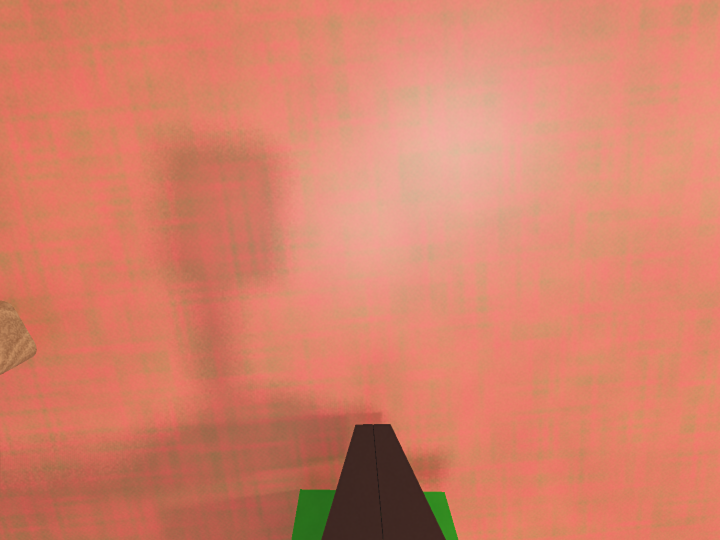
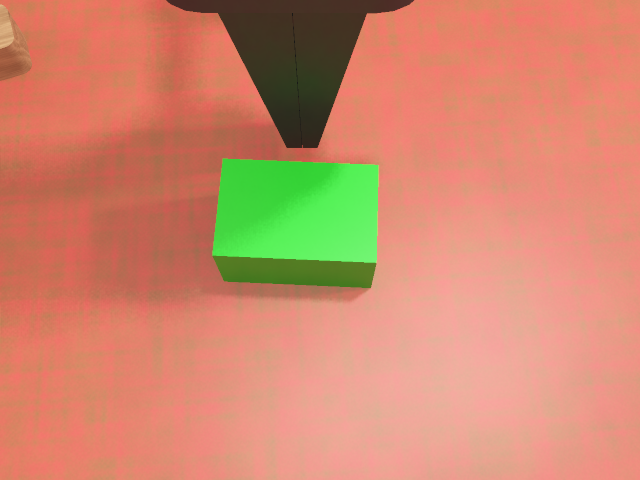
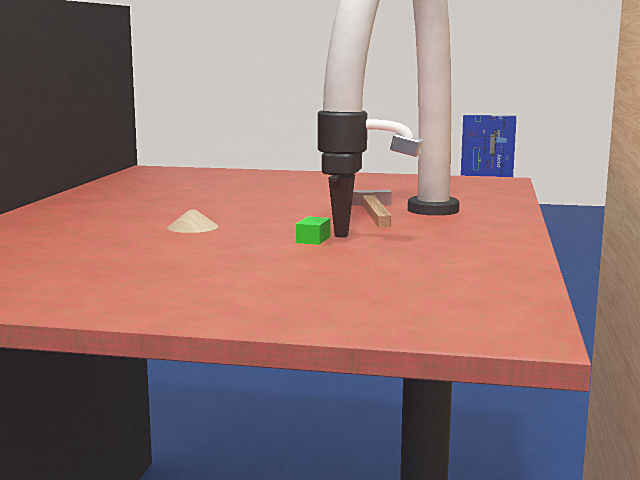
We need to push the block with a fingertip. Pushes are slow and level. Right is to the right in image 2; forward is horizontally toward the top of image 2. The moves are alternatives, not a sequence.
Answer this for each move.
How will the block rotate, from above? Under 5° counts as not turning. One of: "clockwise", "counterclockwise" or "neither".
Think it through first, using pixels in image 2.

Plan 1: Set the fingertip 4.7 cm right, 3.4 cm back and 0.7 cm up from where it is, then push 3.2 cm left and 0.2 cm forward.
Center of mass: (298, 225)
Path: (431, 200) to (343, 196)
Looking along the push, its line passes 1.2 cm right of the center of mass.
Pushing on the right turns it counterclockwise.
Answer: counterclockwise

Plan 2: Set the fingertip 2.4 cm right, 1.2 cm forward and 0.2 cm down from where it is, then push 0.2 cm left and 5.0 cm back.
Center of mass: (298, 225)
Path: (363, 104) to (360, 220)
Looking along the push, its line passes 2.2 cm left of the center of mass.
Pushing on the left turns it clockwise.
Answer: clockwise

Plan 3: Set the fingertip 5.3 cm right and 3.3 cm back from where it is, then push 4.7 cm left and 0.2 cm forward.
Center of mass: (298, 225)
Path: (443, 207) to (318, 201)
Looking along the push, its line passes 1.3 cm right of the center of mass.
Pushing on the right turns it counterclockwise.
Answer: counterclockwise

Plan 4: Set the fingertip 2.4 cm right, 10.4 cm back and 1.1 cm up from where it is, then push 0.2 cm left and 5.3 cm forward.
Center of mass: (298, 225)
Path: (372, 393) to (362, 239)
Looking along the push, its line passes 2.2 cm right of the center of mass.
Pushing on the right turns it counterclockwise.
Answer: counterclockwise

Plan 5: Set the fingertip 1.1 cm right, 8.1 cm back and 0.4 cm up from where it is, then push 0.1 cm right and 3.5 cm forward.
Center of mass: (298, 225)
Path: (331, 329) to (332, 234)
Looking along the push, its line passes 1.2 cm right of the center of mass.
Pushing on the right turns it counterclockwise.
Answer: counterclockwise
